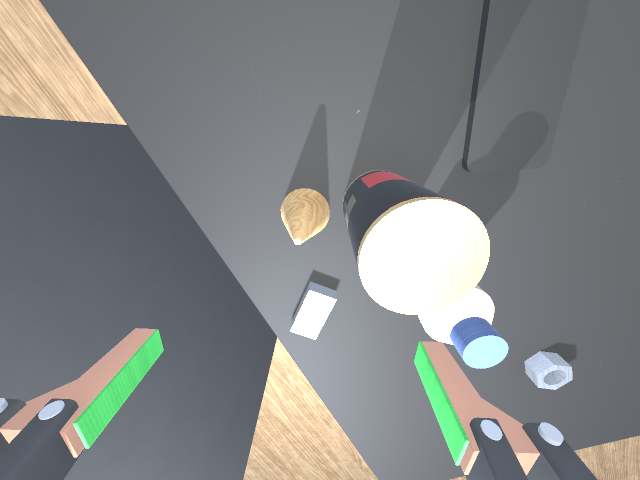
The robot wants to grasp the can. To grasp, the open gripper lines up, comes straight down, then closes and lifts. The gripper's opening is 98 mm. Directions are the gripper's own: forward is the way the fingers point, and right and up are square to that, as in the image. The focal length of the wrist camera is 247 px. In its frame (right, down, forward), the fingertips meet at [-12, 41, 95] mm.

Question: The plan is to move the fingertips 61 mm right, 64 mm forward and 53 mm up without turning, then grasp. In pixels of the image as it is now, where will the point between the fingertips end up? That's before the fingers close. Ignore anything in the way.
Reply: [416, 185]

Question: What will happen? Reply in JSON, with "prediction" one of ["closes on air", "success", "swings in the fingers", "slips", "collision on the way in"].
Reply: {"prediction": "slips"}

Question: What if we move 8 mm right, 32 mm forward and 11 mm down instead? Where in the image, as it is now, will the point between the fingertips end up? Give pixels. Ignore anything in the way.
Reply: [312, 314]

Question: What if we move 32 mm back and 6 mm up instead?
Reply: [271, 426]

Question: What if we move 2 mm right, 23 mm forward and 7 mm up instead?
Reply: [299, 296]

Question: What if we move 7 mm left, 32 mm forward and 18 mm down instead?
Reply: [284, 325]

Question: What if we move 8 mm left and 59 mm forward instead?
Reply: [288, 269]

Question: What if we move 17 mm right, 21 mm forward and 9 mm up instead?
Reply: [331, 295]

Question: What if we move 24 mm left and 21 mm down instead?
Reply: [232, 381]

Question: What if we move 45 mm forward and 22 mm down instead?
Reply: [299, 315]
